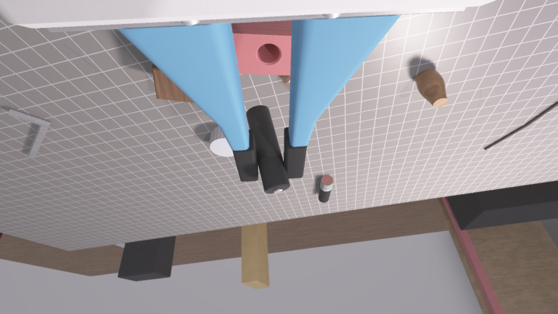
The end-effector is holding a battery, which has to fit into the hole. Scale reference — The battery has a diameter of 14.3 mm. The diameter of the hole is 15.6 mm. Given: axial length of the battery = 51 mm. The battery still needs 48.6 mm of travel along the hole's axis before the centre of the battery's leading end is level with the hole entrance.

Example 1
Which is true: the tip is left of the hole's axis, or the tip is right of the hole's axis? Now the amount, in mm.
Left, 9.3 mm
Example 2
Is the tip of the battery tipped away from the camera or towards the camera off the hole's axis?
Towards
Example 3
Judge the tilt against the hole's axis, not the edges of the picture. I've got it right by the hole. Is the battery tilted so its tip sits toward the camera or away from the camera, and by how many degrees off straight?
Tip toward the camera, 11°
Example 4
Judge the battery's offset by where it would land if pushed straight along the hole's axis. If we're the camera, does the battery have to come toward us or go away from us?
toward us
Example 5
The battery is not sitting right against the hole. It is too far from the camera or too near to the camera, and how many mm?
Too far from the camera, by 3.8 mm.
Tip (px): [257, 111]
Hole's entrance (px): [268, 54]
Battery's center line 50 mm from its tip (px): [277, 189]
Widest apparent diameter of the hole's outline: 22 px
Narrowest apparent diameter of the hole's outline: 19 px
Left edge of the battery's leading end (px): [245, 114]
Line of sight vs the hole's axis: 37°
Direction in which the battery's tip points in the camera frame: [-0.25, -0.90, 0.36]
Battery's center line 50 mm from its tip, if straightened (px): [260, 185]
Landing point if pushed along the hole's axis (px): [255, 59]
